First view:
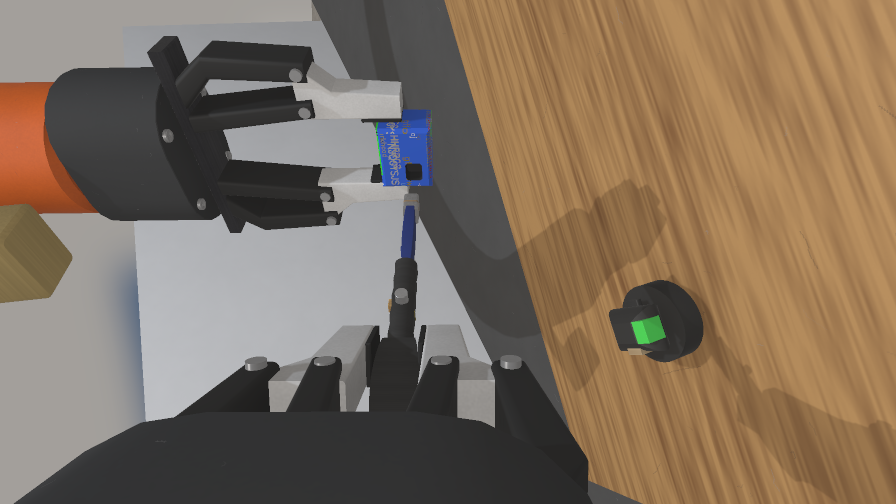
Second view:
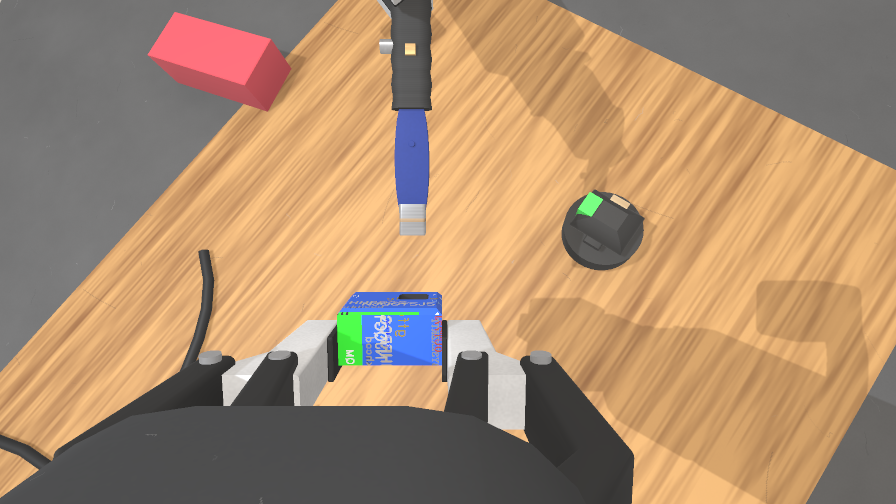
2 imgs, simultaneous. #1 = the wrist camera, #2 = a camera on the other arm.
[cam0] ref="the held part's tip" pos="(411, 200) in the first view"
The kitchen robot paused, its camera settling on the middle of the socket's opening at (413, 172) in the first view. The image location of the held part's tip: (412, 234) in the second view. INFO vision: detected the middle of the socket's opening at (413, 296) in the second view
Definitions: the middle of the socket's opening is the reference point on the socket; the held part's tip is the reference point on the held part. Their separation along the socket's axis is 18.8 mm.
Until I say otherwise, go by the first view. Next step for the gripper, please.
It's lined up and straight, so push it straight in.
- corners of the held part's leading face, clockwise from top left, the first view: (404, 193), (418, 193), (419, 208), (405, 208)
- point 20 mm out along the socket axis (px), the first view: (411, 202)
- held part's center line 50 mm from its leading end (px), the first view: (403, 302)
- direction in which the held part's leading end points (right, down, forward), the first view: [0.00, -0.71, 0.71]
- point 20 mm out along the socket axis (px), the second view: (413, 230)
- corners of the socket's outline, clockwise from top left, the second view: (400, 293), (428, 293), (427, 299), (398, 299)
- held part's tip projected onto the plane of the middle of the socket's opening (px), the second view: (413, 296)
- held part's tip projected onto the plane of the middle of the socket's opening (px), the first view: (414, 172)
